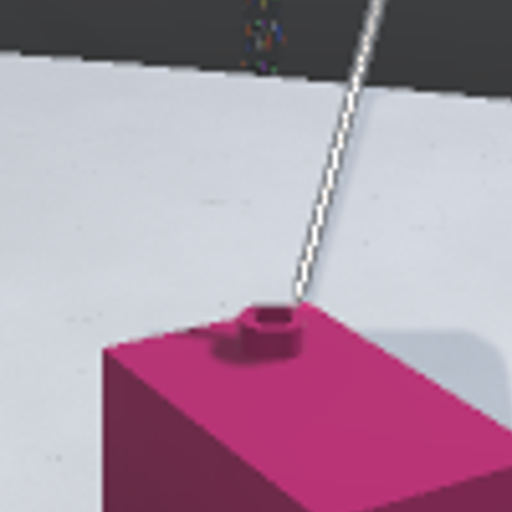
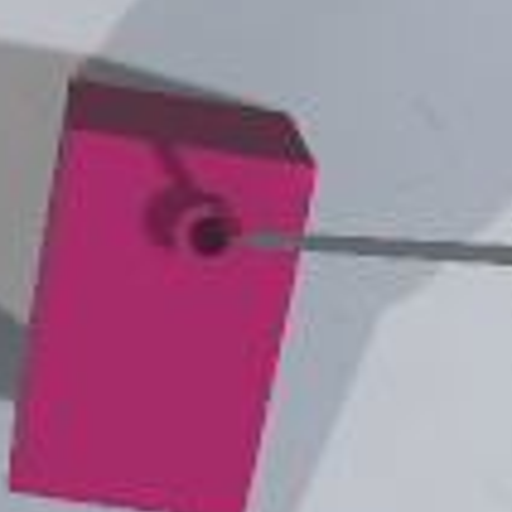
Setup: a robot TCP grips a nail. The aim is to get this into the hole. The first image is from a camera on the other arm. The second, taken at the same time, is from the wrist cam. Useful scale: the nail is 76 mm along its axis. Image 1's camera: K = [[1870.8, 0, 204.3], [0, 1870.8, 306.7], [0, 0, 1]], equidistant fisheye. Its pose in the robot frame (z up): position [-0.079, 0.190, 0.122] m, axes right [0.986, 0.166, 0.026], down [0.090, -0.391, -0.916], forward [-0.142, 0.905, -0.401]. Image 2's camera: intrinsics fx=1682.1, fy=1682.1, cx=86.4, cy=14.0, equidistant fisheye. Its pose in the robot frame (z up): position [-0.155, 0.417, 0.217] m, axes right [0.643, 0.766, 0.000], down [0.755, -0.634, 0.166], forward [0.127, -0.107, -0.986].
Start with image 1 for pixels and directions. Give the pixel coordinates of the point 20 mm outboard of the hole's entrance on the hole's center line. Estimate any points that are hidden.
(279,157)
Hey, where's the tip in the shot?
(294,308)
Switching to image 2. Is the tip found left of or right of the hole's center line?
right
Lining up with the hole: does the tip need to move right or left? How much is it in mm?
left, 3.4 mm
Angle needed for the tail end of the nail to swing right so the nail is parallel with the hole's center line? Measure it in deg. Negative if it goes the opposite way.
-33
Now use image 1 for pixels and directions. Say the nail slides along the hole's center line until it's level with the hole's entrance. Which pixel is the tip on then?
(294,310)
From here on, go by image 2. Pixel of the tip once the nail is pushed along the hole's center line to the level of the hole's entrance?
(240,237)
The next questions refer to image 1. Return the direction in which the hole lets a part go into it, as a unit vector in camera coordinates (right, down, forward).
[-0.03, 0.92, 0.40]
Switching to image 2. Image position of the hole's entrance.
(209,236)
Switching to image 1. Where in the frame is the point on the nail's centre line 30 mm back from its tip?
(358,73)
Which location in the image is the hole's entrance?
(272,317)
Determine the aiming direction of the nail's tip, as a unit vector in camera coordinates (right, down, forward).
[-0.27, 0.96, -0.11]
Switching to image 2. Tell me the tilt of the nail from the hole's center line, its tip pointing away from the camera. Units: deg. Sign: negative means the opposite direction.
5
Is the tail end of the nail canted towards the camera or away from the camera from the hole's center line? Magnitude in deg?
towards, 5 degrees
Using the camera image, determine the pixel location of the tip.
(240,238)
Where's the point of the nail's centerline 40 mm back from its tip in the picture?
(481,253)
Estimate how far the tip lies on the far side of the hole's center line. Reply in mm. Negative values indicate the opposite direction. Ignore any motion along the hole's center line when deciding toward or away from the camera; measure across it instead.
1.0
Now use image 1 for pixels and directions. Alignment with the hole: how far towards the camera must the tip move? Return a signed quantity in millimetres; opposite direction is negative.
2.4
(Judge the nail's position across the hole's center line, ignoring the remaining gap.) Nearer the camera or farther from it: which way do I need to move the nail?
Nearer the camera.
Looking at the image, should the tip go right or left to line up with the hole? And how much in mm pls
left, 2.6 mm
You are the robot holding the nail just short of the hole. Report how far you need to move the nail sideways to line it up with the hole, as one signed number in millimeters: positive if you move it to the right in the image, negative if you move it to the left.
-2.6 mm
